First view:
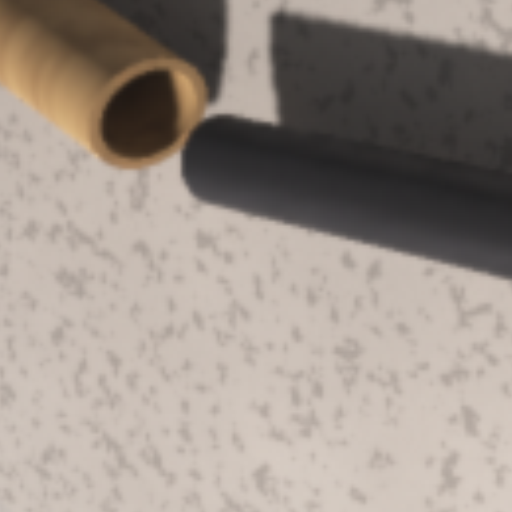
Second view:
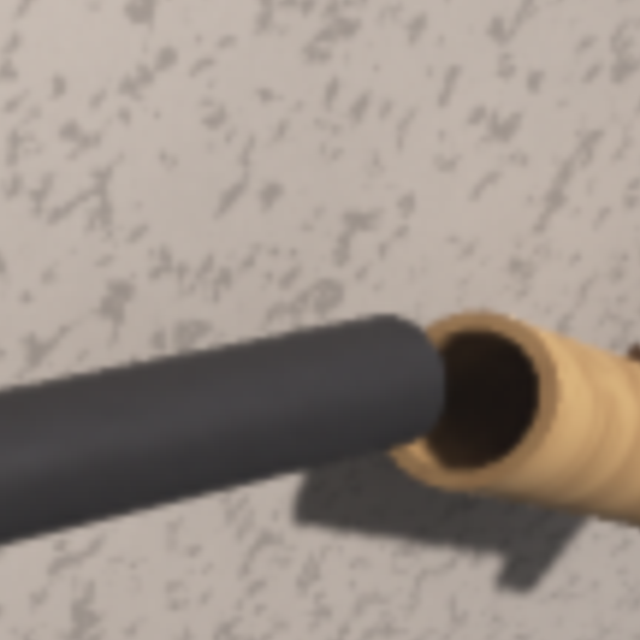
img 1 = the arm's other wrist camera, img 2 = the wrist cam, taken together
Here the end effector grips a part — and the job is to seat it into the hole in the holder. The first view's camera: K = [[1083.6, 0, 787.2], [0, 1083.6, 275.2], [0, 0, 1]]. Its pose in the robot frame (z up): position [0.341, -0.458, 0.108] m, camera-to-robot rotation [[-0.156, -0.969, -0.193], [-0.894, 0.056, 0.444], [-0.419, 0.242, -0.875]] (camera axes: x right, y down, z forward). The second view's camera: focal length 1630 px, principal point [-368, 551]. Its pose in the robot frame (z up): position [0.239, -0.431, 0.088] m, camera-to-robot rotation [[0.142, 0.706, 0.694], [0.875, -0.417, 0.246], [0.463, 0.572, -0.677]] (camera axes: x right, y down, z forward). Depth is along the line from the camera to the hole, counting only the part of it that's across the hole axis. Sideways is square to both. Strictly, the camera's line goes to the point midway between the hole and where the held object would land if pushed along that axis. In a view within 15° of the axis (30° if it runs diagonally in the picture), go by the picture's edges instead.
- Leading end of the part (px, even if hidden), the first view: [215, 158]
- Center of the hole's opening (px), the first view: [150, 114]
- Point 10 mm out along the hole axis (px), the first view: [201, 151]
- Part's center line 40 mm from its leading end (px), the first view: [458, 214]
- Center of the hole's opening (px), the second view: [464, 400]
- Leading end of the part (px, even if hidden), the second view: [395, 379]
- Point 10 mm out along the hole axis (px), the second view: [411, 385]
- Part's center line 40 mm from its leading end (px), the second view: [47, 457]
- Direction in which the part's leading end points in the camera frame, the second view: [0.89, -0.20, 0.41]
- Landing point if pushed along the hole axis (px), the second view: [459, 397]
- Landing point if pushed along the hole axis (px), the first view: [154, 114]
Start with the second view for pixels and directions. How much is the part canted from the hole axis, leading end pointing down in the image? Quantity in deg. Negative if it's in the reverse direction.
-19
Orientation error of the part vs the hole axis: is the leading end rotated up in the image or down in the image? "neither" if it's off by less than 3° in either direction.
Up
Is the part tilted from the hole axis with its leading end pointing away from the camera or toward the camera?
Toward
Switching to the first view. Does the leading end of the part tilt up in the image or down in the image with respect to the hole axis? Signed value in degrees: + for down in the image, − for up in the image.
+16
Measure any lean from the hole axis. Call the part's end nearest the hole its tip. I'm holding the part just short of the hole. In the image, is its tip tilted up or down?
Down
